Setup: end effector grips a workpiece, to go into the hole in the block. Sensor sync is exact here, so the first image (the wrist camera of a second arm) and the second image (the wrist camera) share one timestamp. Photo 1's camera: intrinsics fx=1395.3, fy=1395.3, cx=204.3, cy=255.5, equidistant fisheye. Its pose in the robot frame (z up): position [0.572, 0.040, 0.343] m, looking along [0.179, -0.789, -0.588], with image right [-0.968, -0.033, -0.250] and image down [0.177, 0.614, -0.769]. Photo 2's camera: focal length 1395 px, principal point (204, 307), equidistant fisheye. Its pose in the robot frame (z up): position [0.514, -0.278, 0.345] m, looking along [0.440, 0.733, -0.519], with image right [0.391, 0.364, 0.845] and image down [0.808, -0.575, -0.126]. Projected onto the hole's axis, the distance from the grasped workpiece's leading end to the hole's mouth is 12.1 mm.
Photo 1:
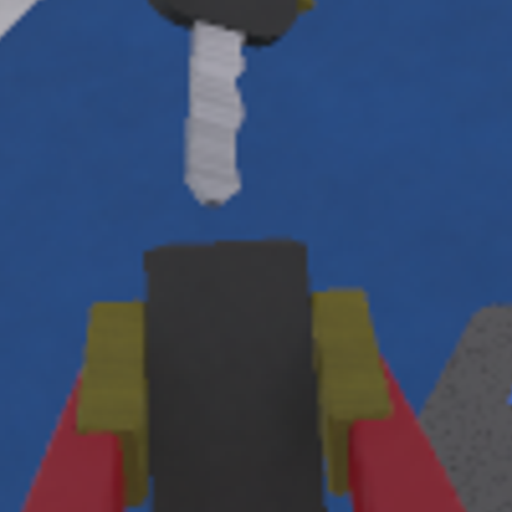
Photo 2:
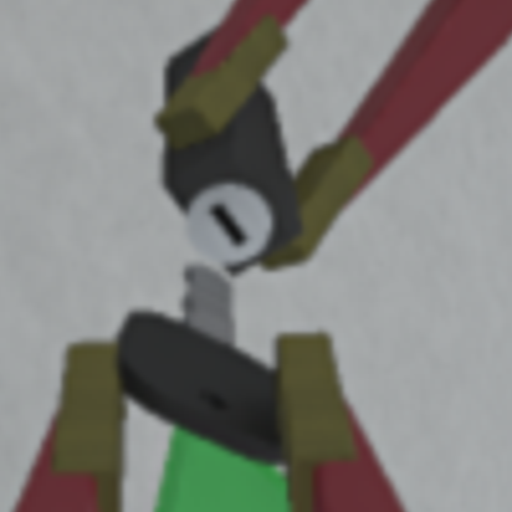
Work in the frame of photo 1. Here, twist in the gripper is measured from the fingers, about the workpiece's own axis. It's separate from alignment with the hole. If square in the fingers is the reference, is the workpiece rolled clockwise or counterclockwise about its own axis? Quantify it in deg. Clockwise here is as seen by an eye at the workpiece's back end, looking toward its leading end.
clockwise, 29.7°
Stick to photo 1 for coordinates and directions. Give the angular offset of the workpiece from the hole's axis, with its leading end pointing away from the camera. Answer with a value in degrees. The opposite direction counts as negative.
+1.7
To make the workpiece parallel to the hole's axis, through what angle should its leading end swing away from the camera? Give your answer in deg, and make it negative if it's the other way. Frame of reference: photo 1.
-1.7
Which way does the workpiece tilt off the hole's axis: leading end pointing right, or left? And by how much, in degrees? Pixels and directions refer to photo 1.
left, 4.1°
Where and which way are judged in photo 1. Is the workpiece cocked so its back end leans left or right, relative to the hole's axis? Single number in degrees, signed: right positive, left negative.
+4.1
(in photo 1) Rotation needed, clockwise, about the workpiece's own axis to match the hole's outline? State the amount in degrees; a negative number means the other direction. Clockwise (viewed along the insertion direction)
+27.6
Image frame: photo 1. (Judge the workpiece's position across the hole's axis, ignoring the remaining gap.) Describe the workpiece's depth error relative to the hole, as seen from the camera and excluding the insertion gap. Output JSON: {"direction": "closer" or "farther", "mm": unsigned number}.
{"direction": "farther", "mm": 5}
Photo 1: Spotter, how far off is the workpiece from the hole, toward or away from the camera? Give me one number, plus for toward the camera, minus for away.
-5 mm
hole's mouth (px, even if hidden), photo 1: (218, 266)
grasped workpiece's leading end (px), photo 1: (213, 203)
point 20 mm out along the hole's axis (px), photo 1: (212, 136)
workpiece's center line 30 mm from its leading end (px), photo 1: (218, 25)
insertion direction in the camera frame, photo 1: [0.04, 0.89, -0.45]
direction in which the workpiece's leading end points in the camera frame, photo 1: [-0.03, 0.90, -0.42]
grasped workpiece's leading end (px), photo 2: (206, 272)
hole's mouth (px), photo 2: (228, 224)
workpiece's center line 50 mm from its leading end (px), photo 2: (207, 414)
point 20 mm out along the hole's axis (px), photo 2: (233, 275)
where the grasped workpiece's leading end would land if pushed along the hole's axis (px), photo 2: (205, 242)
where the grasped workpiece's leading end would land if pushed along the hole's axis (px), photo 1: (216, 282)
